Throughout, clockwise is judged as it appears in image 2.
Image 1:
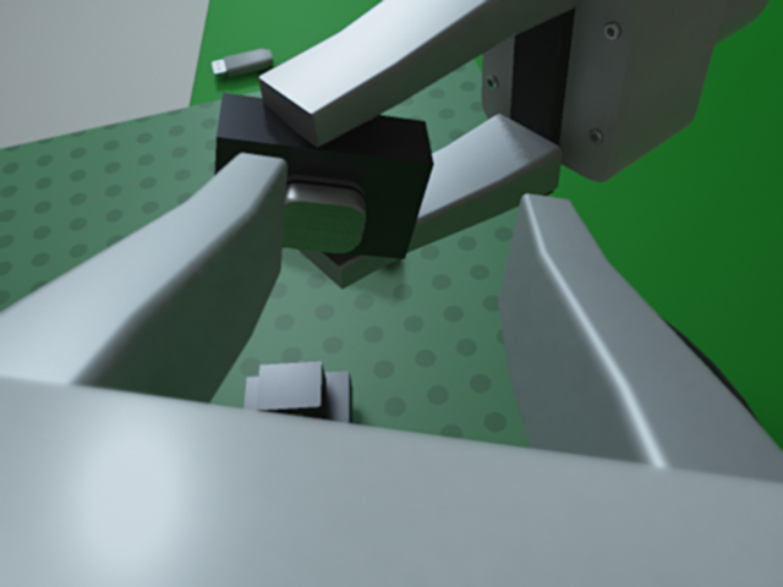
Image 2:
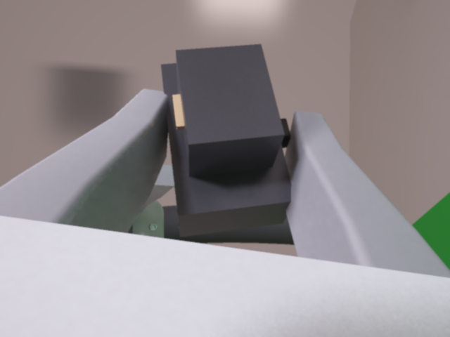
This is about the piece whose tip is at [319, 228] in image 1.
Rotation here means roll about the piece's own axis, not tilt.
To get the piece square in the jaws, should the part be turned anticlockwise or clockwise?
Clockwise
